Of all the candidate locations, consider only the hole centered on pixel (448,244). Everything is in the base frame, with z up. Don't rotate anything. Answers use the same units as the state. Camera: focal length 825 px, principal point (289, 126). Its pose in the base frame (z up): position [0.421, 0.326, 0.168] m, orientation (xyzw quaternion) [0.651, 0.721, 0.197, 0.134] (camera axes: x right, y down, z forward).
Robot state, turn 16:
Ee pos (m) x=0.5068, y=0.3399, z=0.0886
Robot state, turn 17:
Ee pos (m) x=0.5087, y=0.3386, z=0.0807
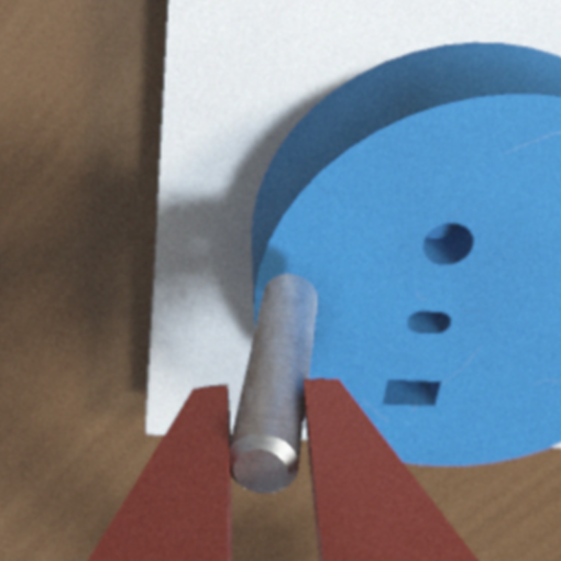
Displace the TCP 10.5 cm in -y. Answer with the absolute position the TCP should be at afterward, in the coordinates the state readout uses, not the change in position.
x=0.5087, y=0.2336, z=0.0807
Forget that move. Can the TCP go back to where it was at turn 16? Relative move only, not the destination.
x=-0.0019, y=0.0013, z=0.0079
